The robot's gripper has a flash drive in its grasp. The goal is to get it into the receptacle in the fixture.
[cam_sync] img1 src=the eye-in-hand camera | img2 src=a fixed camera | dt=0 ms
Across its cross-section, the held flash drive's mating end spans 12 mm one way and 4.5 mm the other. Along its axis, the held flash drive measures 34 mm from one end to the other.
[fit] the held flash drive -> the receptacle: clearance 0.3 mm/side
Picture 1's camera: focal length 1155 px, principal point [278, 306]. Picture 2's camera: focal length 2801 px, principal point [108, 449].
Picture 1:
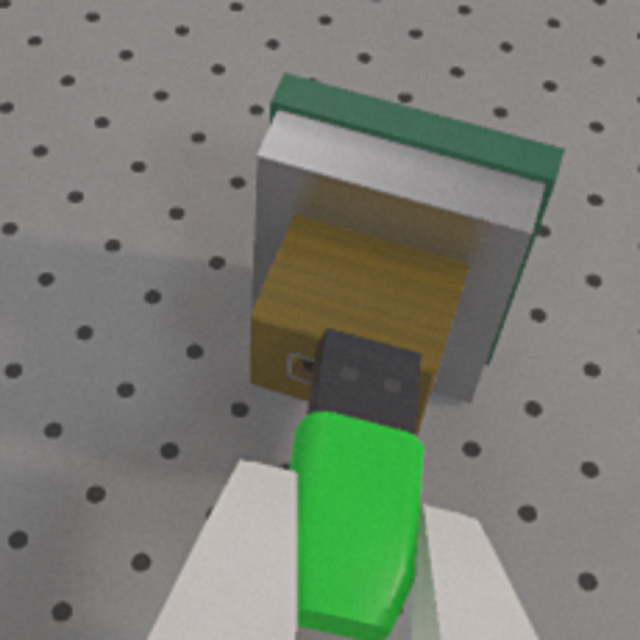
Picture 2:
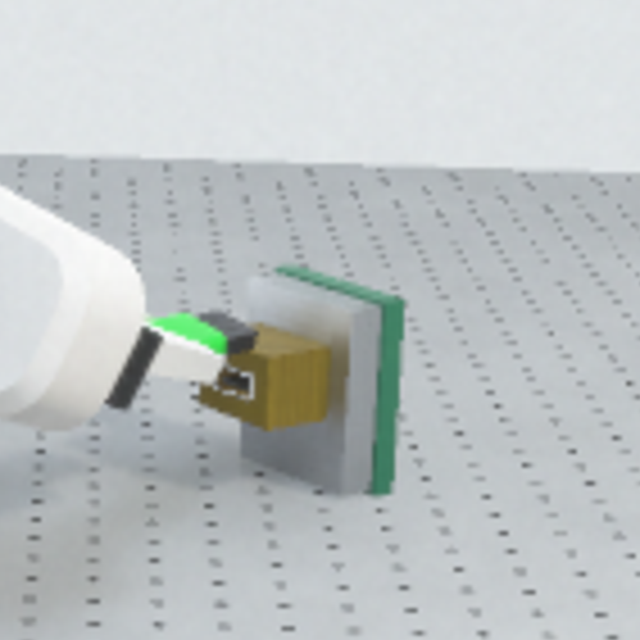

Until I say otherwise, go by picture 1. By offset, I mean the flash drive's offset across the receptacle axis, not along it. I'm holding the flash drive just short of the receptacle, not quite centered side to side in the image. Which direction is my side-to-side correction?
Leftward.

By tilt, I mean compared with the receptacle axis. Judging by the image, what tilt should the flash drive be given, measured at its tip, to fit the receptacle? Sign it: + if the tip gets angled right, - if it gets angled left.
11°

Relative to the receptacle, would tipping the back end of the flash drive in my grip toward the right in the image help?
No

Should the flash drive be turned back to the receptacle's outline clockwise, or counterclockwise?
counterclockwise

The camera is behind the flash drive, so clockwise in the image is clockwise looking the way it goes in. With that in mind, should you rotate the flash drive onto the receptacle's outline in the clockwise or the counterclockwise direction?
Rotate it in the counterclockwise direction.

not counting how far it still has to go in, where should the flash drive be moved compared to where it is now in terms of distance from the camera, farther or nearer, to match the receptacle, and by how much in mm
farther, 13.3 mm

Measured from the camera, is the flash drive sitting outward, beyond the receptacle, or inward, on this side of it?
Inward

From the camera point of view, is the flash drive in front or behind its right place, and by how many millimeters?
In front, 13.3 mm
